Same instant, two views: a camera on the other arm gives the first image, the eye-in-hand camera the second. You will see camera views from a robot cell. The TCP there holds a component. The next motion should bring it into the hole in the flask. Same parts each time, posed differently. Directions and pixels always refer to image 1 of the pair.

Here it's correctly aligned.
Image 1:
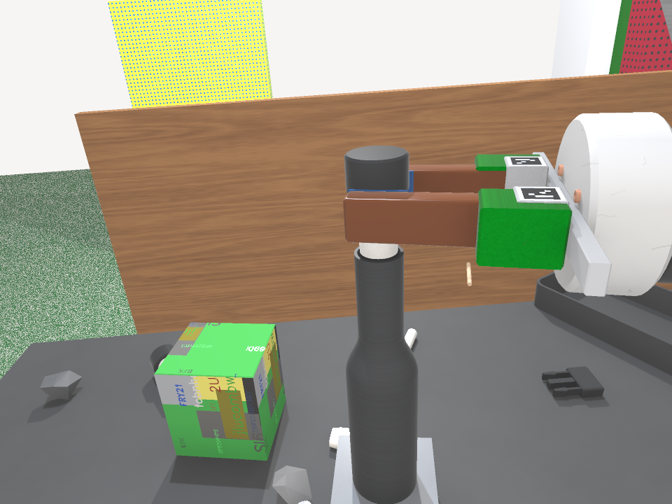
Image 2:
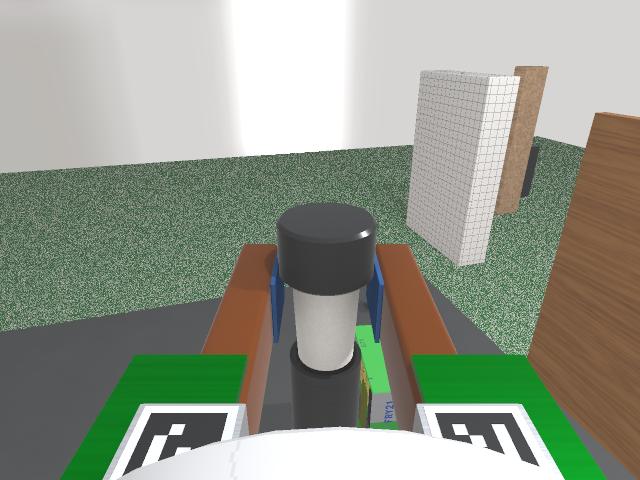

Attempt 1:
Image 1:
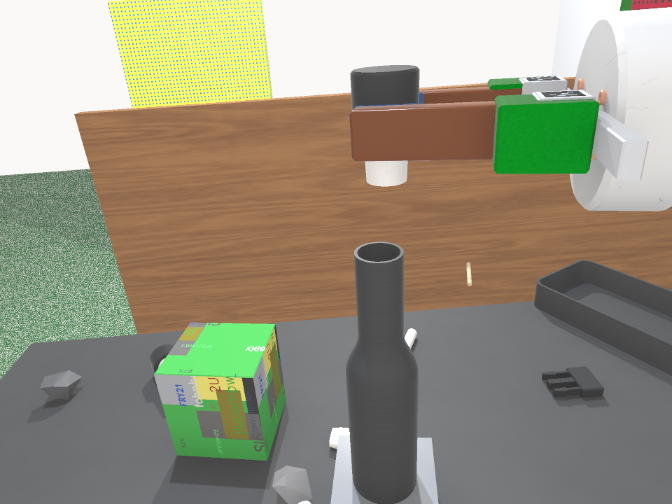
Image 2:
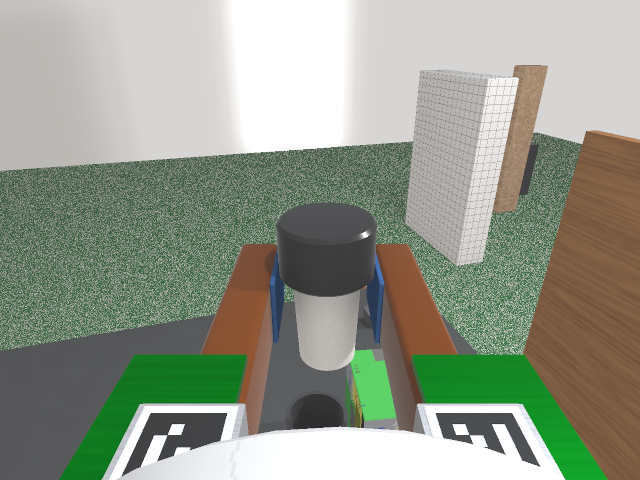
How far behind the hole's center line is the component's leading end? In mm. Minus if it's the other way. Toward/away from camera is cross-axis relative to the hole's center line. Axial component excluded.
2.9

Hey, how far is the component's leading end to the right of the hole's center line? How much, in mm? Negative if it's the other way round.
4.2

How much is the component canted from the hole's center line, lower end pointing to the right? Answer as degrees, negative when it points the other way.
0
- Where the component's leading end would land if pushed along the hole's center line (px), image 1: (387, 249)
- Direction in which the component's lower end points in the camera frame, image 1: [0.06, 0.90, 0.44]

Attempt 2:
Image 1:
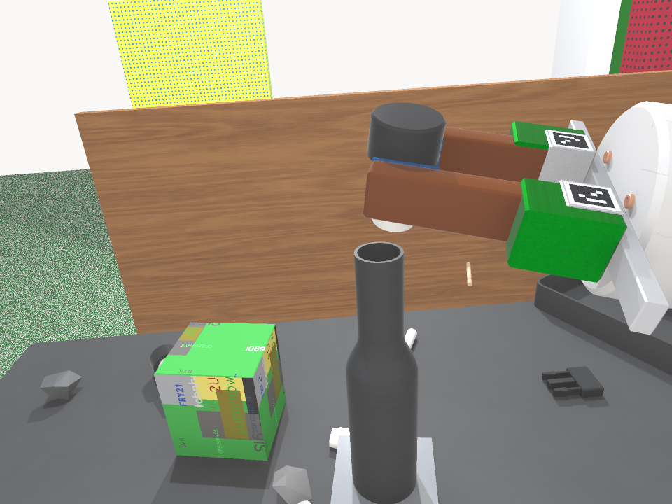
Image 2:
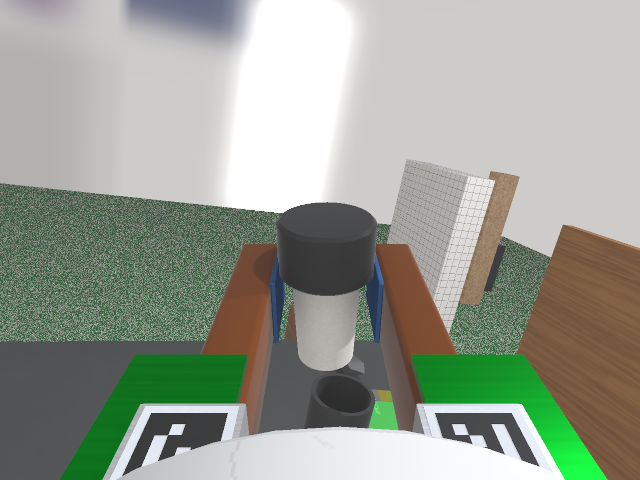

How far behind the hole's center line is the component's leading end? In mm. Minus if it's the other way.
-11.5

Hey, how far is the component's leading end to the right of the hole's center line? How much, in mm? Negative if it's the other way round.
6.5

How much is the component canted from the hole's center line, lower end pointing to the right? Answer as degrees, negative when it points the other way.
-7
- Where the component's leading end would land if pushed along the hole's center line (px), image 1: (393, 262)
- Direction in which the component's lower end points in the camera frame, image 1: [-0.05, 0.79, 0.61]

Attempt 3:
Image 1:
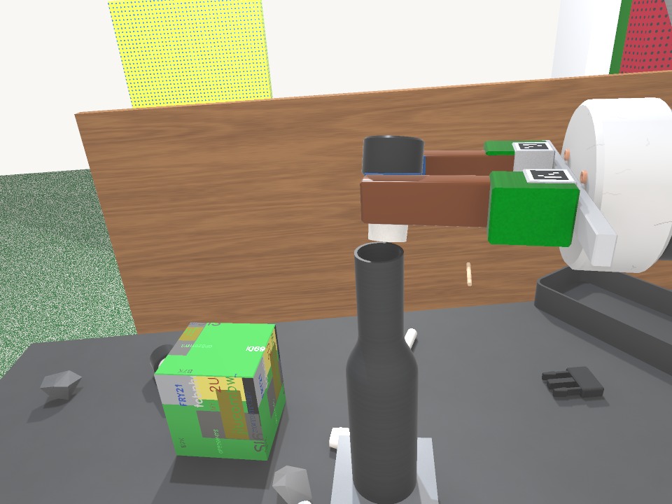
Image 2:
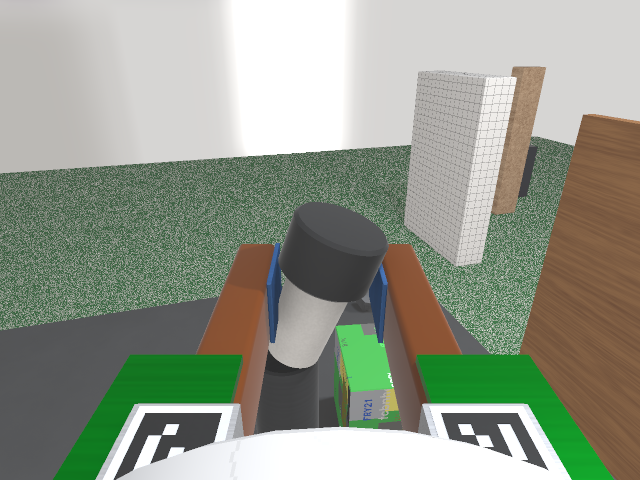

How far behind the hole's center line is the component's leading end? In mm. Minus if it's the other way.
2.8

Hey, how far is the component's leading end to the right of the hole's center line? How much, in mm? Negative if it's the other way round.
4.0

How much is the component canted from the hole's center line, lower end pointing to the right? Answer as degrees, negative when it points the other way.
-5
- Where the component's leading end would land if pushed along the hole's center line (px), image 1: (387, 249)
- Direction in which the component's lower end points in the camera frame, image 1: [-0.05, 0.99, 0.13]

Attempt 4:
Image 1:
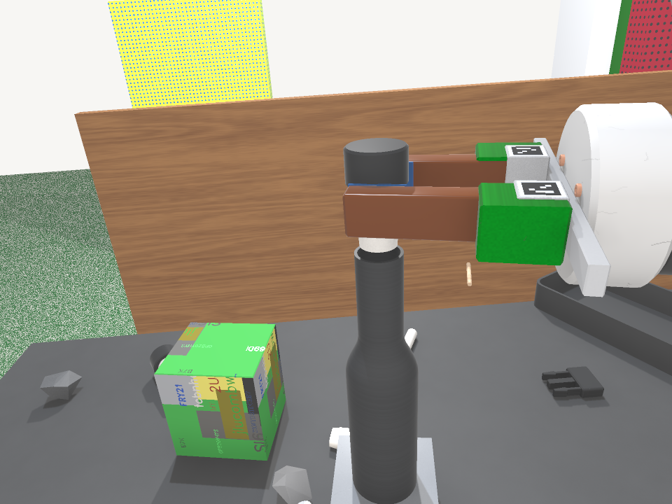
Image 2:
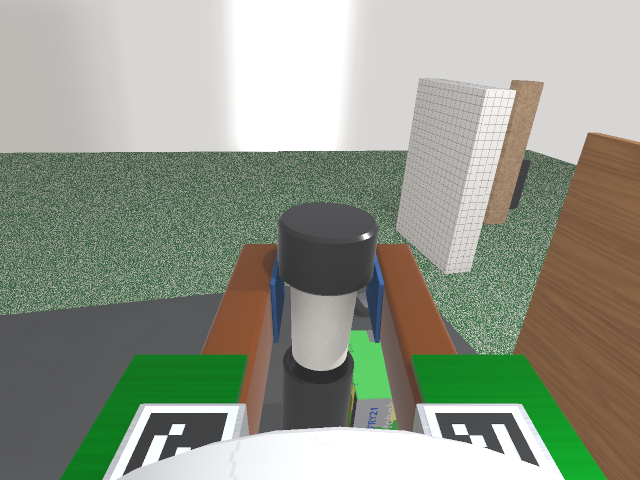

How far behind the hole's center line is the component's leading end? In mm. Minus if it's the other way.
0.0

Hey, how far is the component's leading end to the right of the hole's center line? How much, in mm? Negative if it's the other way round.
-0.1

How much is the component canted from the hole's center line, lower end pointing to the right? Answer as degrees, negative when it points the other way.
0
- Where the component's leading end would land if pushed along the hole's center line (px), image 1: (378, 251)
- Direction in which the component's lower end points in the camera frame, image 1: [0.06, 0.90, 0.43]

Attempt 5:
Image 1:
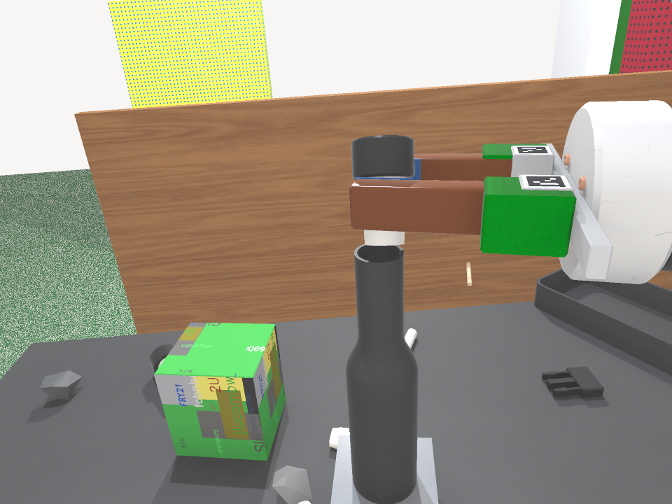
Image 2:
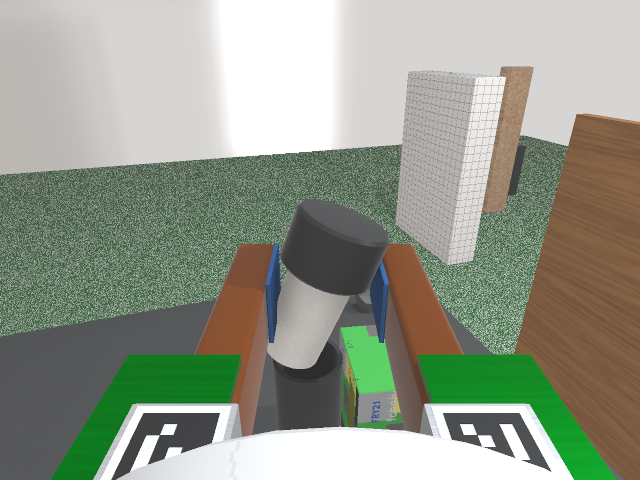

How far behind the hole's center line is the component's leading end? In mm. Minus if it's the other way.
-5.6

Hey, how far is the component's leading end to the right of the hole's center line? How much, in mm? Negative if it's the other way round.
2.7

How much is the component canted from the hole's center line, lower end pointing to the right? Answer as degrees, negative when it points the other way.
0
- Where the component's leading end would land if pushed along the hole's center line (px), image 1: (384, 257)
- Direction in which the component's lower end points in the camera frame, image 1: [0.03, 1.00, 0.08]
